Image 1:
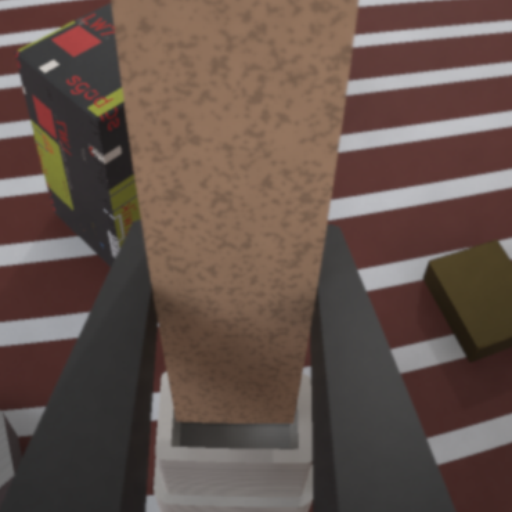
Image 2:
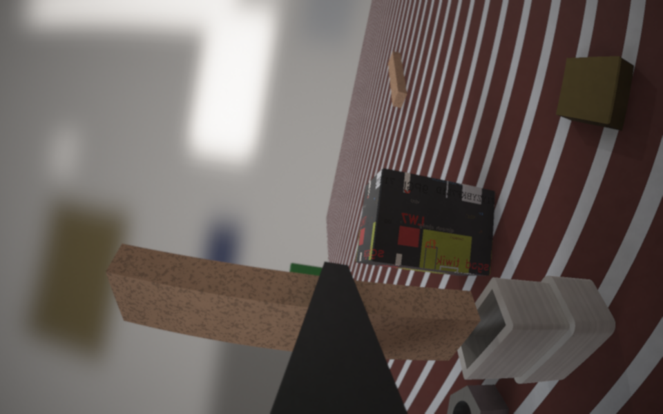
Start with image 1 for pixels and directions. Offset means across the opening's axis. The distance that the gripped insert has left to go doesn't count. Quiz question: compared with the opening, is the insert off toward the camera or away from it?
Away from it
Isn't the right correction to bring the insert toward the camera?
Yes
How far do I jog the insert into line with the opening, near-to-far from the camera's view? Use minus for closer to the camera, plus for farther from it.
-1.0 mm
